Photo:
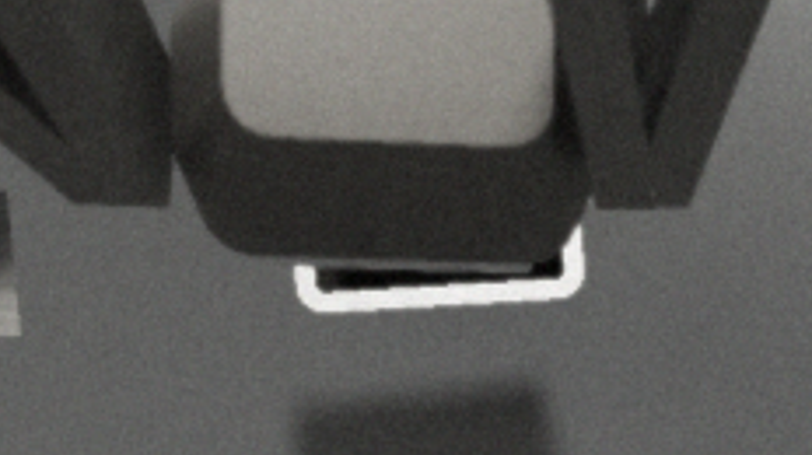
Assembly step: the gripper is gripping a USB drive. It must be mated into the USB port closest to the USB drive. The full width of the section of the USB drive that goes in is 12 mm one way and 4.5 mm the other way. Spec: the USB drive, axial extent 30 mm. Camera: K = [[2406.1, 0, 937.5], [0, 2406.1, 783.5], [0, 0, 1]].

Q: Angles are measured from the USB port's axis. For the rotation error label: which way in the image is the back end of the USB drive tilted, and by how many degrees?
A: Right, 10°
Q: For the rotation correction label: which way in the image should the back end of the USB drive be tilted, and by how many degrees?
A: Left, 10°
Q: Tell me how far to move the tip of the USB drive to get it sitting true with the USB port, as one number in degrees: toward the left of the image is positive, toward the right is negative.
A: -10°
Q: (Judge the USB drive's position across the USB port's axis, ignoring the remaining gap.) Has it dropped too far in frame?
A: Yes
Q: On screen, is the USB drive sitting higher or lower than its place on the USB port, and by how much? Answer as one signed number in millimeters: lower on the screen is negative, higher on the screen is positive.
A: -1 mm
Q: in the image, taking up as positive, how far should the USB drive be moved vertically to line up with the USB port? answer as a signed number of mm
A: +1 mm
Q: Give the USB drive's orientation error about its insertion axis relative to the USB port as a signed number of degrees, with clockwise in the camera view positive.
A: 4°
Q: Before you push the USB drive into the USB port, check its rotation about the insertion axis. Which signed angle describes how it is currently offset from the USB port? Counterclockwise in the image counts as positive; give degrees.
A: -4°
